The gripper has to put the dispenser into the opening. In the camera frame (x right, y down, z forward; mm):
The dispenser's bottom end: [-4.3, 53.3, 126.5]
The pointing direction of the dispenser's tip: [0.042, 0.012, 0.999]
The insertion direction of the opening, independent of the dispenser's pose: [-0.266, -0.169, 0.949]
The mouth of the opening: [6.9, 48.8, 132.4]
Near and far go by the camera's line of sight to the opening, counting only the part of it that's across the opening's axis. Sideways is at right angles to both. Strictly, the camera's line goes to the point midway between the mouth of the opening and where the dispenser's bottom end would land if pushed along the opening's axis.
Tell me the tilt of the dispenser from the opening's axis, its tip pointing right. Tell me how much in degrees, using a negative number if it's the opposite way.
11
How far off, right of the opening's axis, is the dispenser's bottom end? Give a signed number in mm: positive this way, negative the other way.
-13
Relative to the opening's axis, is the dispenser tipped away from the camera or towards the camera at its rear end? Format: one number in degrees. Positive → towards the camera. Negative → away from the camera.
17
